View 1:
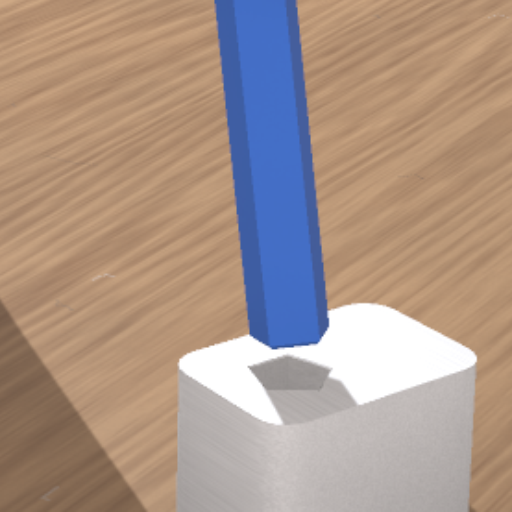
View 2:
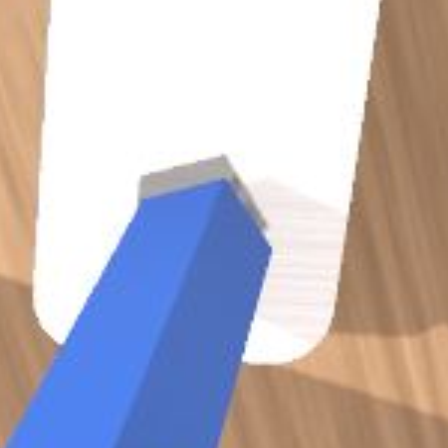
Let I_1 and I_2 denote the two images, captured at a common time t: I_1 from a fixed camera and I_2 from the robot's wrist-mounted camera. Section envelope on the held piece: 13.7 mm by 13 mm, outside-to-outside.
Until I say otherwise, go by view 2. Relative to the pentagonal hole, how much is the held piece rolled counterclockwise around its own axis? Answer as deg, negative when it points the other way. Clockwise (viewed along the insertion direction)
4
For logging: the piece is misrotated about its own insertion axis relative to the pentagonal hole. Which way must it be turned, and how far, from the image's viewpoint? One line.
clockwise 4 degrees
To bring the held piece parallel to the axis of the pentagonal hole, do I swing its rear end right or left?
Right
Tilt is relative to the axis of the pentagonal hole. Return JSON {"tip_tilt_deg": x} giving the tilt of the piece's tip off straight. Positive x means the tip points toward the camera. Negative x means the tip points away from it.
{"tip_tilt_deg": -3}
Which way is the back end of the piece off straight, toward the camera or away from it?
Toward the camera, by 3°.
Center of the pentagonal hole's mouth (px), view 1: [290, 373]
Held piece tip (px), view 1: [291, 338]
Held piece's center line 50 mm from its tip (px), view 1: [261, 48]
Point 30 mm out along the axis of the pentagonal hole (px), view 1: [295, 209]
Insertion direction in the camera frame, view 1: [-0.01, 0.96, 0.27]
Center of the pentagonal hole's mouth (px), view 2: [195, 222]
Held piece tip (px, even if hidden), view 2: [200, 242]
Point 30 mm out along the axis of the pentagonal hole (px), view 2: [220, 323]
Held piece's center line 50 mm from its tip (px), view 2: [119, 440]
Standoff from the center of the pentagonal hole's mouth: 7 mm
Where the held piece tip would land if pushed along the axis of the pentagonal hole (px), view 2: [195, 223]
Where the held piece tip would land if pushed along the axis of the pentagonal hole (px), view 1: [290, 373]
